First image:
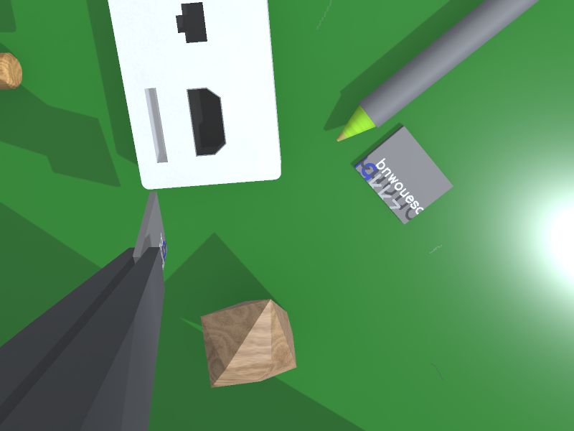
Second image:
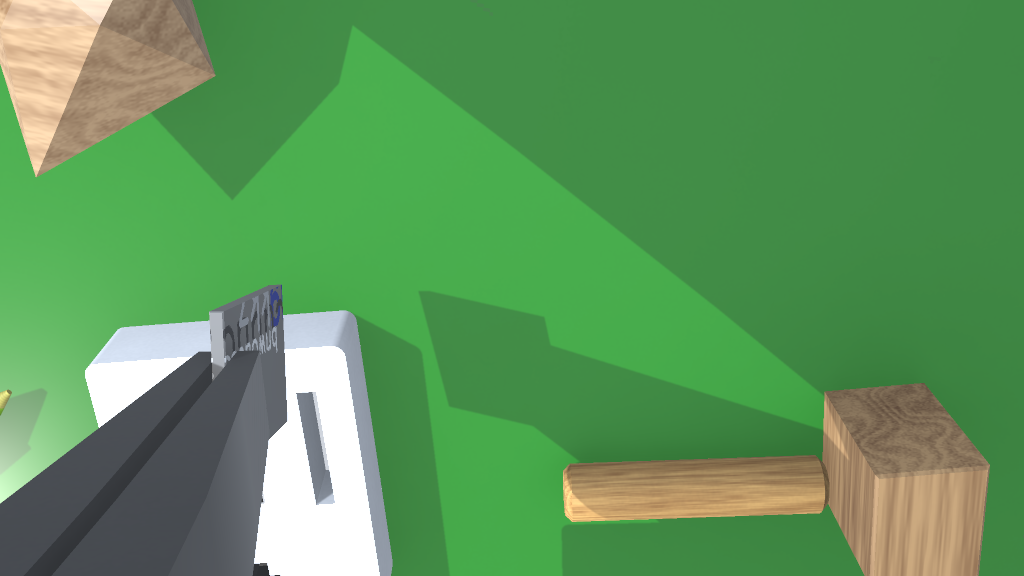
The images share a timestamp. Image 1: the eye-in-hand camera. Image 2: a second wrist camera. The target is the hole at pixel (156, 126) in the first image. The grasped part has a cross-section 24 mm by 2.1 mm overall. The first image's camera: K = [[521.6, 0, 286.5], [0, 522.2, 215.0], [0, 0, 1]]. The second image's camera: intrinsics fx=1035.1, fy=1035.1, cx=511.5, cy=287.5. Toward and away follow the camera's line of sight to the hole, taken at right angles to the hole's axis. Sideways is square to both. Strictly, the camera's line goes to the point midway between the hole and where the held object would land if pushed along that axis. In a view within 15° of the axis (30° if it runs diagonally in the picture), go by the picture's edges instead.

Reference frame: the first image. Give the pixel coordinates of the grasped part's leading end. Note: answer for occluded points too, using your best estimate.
[159, 220]
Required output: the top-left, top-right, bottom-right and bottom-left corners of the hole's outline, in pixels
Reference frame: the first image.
[144, 88], [155, 87], [167, 162], [157, 163]
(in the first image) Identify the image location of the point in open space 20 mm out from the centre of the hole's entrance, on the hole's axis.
[141, 138]
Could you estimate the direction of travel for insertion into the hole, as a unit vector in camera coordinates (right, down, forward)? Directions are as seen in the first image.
[-0.01, -0.35, 0.94]
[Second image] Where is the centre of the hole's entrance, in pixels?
[316, 449]
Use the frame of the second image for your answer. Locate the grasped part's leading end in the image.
[279, 353]
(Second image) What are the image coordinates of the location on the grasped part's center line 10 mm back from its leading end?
[263, 364]
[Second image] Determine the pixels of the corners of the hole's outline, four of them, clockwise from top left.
[296, 393], [316, 391], [335, 503], [316, 504]
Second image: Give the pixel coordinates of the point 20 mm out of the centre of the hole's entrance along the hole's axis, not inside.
[298, 508]
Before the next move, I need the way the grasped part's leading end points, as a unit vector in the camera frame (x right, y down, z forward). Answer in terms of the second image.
[0.04, -0.12, 0.99]
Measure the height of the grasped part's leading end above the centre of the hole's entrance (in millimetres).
15 mm
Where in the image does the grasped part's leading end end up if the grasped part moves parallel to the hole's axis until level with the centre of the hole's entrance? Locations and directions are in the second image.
[295, 316]
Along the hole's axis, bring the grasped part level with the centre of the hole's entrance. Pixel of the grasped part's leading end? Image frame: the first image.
[168, 205]
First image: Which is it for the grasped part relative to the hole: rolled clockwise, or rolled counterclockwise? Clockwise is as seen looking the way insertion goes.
Clockwise
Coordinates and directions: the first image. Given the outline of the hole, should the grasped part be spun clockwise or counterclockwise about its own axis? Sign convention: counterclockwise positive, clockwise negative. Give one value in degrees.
3
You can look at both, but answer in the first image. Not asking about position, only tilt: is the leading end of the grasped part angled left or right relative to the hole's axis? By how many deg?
Left, 3 deg
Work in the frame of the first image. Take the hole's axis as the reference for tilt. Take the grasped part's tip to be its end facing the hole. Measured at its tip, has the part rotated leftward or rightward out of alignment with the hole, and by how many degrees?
Leftward, 3°
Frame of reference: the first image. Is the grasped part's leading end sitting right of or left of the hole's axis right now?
Right
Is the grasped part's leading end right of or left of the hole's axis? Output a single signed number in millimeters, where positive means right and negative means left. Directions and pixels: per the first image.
2
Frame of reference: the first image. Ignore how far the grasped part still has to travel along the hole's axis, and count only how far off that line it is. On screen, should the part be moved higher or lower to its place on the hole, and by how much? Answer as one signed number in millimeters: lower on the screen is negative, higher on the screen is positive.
+29 mm
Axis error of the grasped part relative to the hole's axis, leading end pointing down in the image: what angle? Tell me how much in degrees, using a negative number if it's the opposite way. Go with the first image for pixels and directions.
-16
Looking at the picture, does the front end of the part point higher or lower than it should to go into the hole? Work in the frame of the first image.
higher
